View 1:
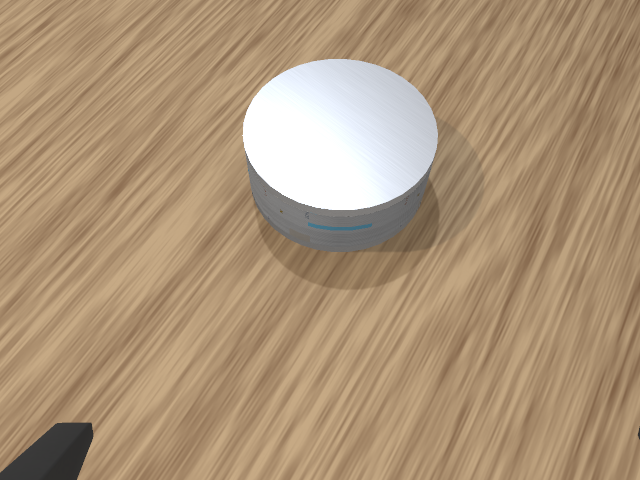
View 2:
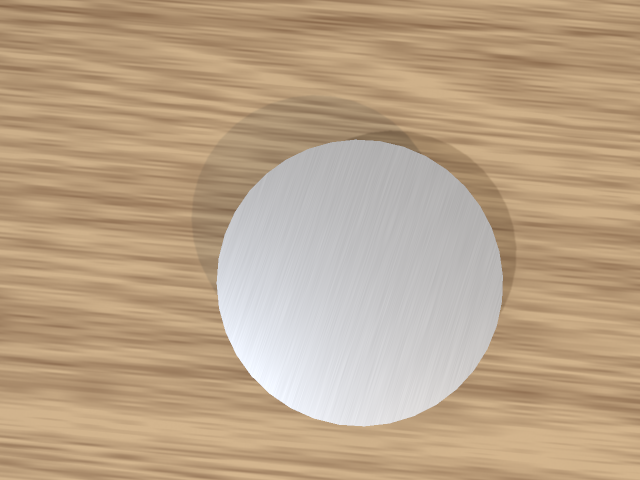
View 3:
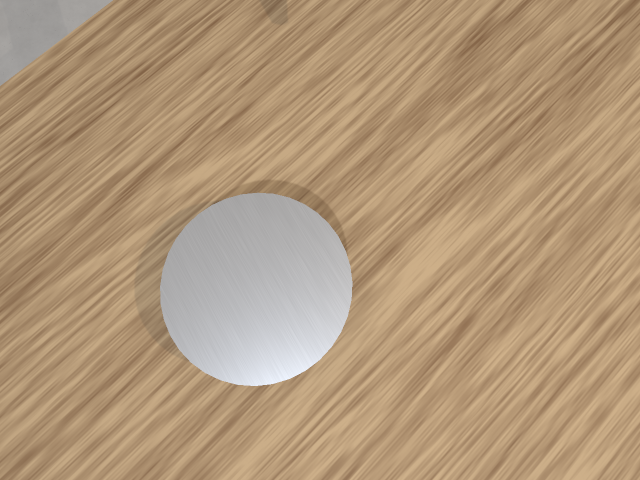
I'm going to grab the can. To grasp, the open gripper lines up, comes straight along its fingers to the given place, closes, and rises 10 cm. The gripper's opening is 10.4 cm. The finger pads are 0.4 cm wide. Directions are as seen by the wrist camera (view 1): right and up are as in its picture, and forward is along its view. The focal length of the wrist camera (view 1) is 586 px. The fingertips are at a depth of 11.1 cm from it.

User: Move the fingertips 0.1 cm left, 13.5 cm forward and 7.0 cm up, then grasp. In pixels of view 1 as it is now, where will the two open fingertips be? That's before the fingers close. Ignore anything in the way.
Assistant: (215, 157) and (461, 158)

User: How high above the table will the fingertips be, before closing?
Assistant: 3.6 cm

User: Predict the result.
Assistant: It slips out as the fingers close.
